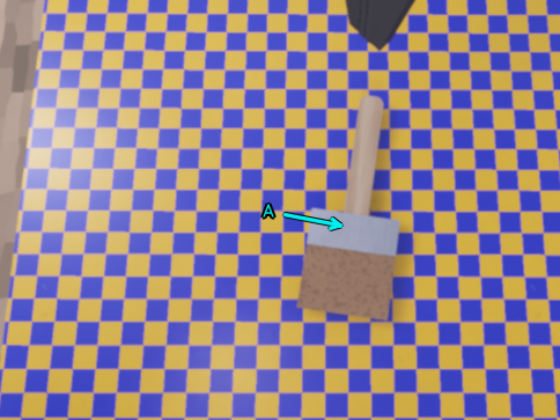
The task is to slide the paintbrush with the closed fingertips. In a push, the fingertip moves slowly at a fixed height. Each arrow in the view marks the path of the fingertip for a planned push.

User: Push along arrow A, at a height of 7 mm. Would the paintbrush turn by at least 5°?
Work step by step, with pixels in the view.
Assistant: The push goes from [285, 214] to [340, 225].
In the view, it goes mostly right.
The center of mass is at [353, 227].
The push's line passes through the center of mass.
Pushing right, through the center of mass, slides it with almost no turn.
Answer: No
